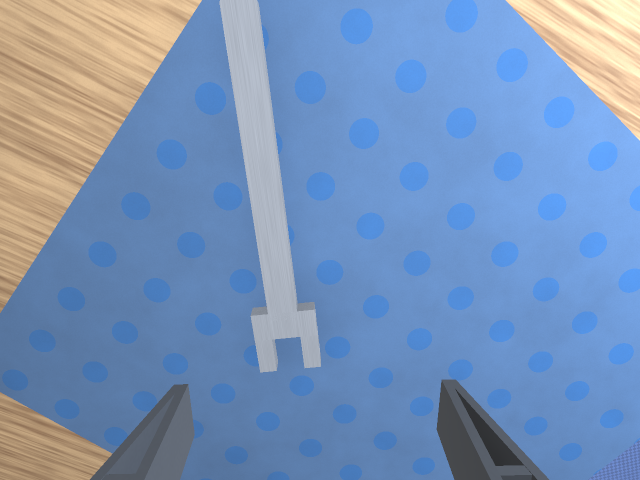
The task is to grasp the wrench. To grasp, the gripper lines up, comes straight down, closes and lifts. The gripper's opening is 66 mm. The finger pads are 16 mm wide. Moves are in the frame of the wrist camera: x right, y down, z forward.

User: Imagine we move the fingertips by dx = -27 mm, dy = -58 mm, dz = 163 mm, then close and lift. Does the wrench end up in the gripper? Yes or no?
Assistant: Yes

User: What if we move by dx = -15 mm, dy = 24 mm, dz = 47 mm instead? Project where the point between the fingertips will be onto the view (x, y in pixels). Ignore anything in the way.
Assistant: (278, 422)

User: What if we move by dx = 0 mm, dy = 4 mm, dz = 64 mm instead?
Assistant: (317, 357)

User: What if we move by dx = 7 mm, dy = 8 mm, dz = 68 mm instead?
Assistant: (332, 364)

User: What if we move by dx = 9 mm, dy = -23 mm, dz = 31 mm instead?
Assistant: (343, 303)

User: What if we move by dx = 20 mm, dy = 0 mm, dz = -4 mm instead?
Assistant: (391, 413)

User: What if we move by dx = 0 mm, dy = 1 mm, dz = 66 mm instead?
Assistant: (318, 348)

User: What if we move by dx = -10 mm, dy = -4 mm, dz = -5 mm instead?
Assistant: (275, 398)

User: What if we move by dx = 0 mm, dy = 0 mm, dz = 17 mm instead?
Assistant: (316, 386)
